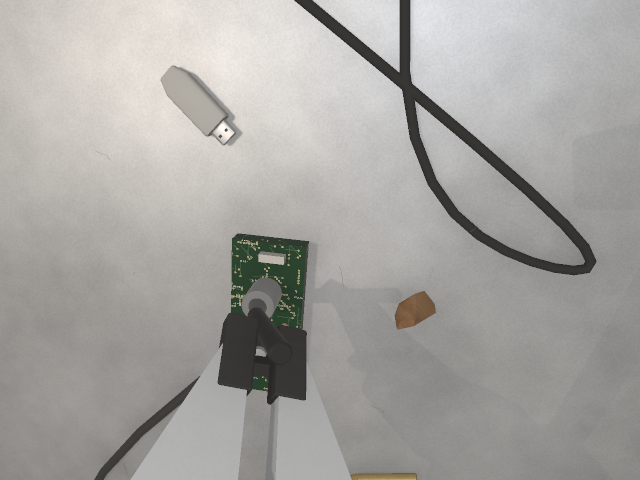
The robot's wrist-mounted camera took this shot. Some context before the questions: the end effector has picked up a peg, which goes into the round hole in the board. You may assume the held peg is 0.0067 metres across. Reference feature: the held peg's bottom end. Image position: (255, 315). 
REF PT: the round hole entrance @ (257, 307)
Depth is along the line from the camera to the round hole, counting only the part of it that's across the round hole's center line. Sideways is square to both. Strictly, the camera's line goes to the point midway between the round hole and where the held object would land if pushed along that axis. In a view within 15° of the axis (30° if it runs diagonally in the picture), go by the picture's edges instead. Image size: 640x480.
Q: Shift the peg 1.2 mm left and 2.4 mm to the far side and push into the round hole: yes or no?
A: No. Swing the peg's back end 15° left and 24° to the far side, pivoting on its leading end. Then make that move, and guide it straight in.
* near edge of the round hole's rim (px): (261, 299)
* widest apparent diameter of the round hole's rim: 19 px
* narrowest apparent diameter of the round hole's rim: 17 px
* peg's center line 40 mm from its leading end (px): (277, 348)
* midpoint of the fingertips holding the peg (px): (265, 326)
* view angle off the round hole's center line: 30°
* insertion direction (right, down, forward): [0.13, -0.29, 0.95]
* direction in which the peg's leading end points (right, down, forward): [-0.30, -0.07, 0.95]
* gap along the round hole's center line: 10.1 mm
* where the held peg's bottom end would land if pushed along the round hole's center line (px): (262, 304)
